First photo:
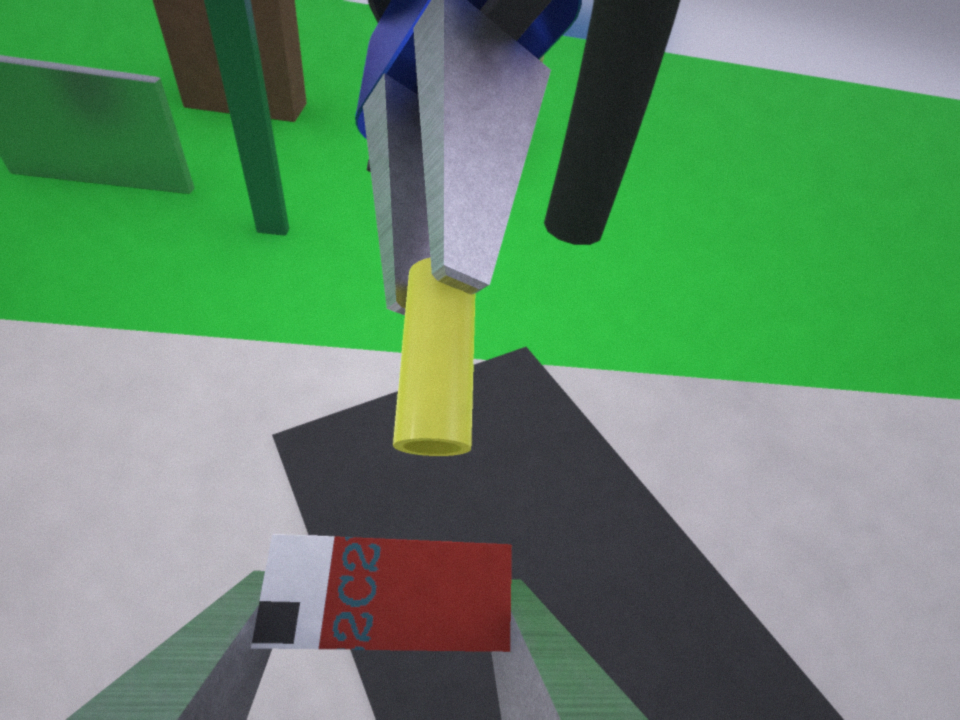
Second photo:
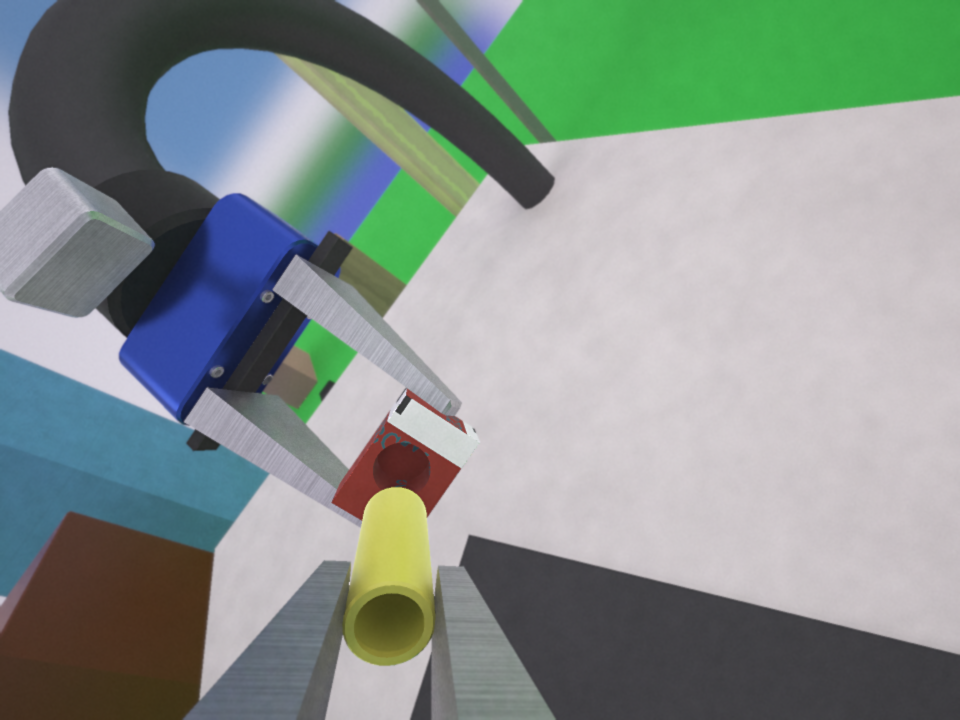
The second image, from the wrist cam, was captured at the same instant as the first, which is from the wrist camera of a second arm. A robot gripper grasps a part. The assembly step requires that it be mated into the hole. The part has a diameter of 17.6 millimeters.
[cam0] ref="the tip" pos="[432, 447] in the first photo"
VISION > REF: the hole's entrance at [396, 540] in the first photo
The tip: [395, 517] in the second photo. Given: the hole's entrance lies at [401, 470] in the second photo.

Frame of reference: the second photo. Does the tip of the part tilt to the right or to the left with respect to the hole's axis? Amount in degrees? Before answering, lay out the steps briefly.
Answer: Tip at [395, 517]
30 mm back along its center line: [392, 577]
If it were straight, that would be at [387, 577]
The difference has a component of 4.4 px to the right
At about 4.55 px/mm, that's 4.4 / 4.55 = 1.0 mm
Its back end leans asin(1.0 / 30) = 2° that way, so its tip points to the left
Answer: left, 2 degrees
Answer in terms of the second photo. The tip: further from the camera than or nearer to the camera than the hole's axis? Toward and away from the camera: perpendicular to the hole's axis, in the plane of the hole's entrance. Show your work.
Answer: The second photo: tip at [395, 517], hole at [401, 470]
The first photo: tip at [432, 447], hole at [396, 540]
Let g be the gap along the axis, d the offset away from the second photo's camera, and s the offset to the right in the second photo
s ≈ -0.3 mm
In the second photo it looks 12.9 mm out along the axis: 0.34 g + 0.94 d = 12.9
In the first photo it looks 19.9 mm out along the axis: 1.0 g - 0.01 d - 0.01 s = 19.9
Solving: g = 20.0 mm, d = 6.5 mm
Answer: further
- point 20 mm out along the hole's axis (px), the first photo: [406, 443]
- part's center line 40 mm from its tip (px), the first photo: [441, 294]
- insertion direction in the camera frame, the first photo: [-0.04, 0.93, -0.37]
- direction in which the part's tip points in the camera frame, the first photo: [-0.02, 0.92, -0.40]
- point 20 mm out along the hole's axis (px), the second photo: [398, 495]
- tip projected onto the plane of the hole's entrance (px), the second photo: [398, 489]
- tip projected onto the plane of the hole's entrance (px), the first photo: [425, 541]
